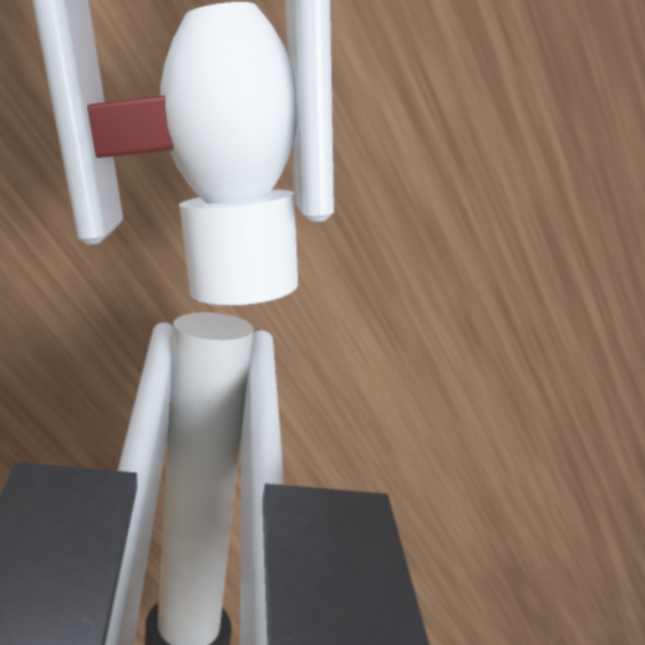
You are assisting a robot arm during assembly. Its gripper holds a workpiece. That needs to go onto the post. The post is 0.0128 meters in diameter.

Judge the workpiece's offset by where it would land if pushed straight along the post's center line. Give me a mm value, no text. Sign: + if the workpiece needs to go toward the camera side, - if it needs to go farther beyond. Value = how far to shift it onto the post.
1.5
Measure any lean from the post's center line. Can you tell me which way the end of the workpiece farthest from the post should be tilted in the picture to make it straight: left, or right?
Right
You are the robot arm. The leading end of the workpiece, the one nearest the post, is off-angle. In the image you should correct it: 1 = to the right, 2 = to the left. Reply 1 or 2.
2
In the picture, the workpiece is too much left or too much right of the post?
Too much right
